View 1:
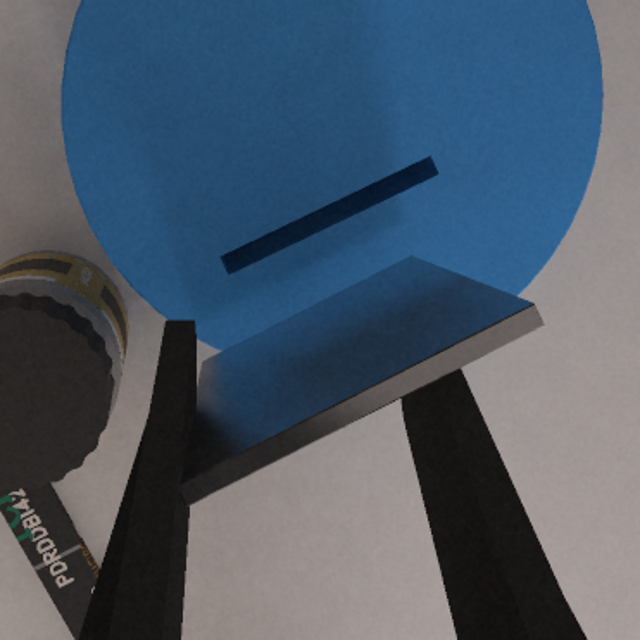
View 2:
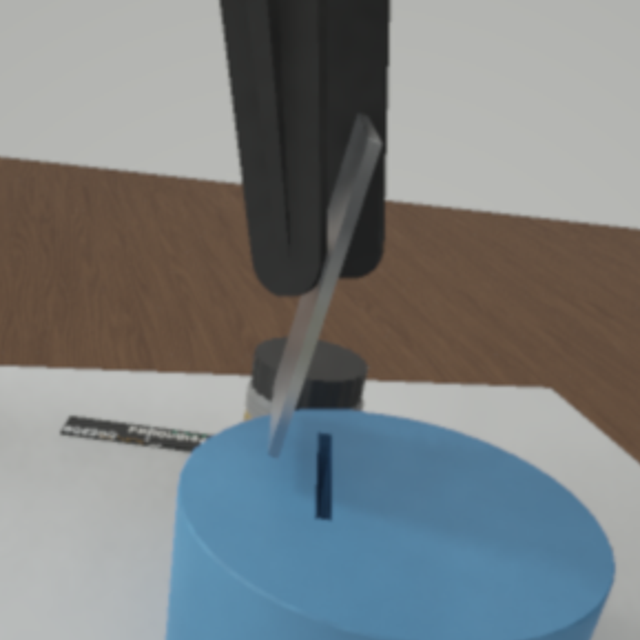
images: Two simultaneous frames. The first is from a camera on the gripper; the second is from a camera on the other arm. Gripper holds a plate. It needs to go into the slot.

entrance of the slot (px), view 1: (329, 215)
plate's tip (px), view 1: (310, 314)
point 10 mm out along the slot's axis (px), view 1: (337, 223)
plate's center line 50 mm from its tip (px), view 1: (334, 359)
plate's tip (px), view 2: (276, 417)
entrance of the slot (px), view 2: (324, 472)
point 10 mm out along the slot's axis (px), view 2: (330, 440)
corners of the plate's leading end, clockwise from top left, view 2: (274, 383), (283, 385), (278, 459), (267, 456)
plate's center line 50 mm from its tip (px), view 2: (330, 248)
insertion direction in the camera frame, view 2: [-0.16, 0.85, 0.51]
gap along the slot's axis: 8.3 mm
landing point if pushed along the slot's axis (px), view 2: (272, 443)
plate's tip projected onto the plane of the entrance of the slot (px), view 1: (304, 304)
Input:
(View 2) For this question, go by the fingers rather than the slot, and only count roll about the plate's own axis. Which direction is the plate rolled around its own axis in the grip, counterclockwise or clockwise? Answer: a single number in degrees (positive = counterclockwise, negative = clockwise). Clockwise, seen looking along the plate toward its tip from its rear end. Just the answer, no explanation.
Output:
27
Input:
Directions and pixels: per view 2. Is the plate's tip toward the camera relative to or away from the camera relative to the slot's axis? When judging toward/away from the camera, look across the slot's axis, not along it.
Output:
away
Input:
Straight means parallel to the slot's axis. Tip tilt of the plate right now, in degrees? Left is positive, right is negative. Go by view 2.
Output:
+9°
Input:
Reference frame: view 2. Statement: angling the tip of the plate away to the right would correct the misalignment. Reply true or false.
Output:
true
